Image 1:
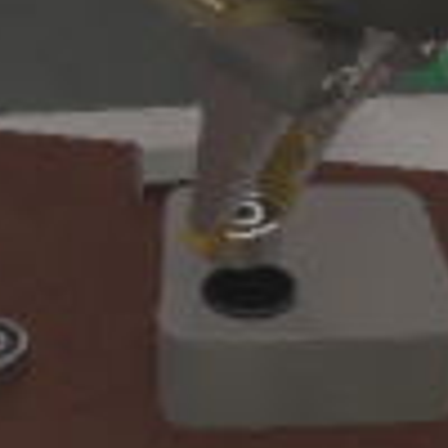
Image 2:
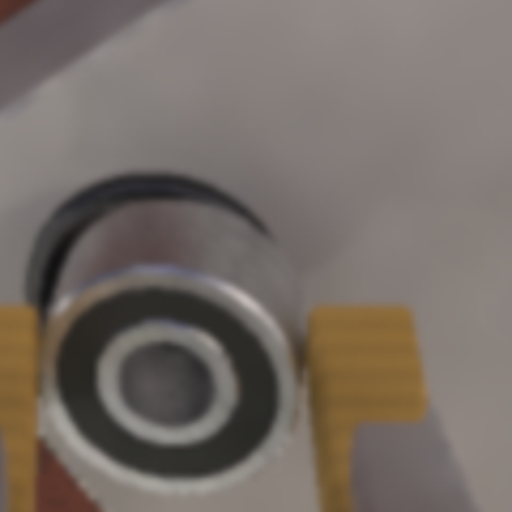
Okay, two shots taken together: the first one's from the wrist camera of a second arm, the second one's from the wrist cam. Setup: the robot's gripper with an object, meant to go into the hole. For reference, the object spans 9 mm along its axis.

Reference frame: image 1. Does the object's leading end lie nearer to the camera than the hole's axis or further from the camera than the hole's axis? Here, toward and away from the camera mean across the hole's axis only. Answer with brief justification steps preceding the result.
Image 1: leading end at (240, 244), hole at (250, 285)
Image 2: leading end at (181, 309), hole at (155, 305)
Let g be the gap along the axis, d the offset away from image 1's camera, and s the offset to the right in image 1
s ≈ -3.0 mm
In image 1 it looks 10.2 mm out along the axis: 0.84 g + 0.54 d = 10.2
In image 2 it looks 0.0 mm out along the axis: 0.57 g - 0.54 d + 0.62 s = 0.0
Solving: g = 8.6 mm, d = 5.6 mm
Final answer: Further
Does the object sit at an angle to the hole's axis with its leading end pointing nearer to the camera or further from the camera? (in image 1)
Further
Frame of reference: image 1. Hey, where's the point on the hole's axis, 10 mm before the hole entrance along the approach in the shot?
(251, 250)
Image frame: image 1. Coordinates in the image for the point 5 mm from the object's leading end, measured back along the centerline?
(240, 227)
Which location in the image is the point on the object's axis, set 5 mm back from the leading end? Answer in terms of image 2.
(173, 348)
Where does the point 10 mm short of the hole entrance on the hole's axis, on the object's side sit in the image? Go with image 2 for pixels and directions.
(144, 376)
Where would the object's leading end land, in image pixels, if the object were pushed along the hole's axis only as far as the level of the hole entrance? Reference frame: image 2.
(188, 252)
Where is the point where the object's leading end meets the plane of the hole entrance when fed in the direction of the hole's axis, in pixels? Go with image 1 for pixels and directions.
(239, 273)
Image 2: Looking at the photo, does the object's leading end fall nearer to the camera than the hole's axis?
Yes
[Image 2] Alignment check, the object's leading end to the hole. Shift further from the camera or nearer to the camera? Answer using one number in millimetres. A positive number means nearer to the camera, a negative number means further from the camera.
-5.9
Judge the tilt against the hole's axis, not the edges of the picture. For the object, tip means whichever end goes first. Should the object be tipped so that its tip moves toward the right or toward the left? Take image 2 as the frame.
Its tip should move toward the left.
